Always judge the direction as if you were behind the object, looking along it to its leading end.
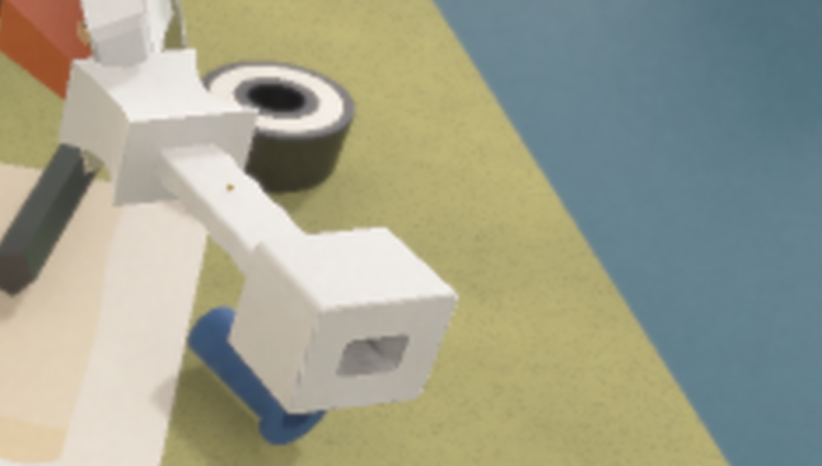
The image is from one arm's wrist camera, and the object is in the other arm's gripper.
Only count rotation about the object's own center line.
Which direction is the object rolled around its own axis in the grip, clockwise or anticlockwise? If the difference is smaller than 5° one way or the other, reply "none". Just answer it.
Anticlockwise
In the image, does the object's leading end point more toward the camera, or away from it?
Toward
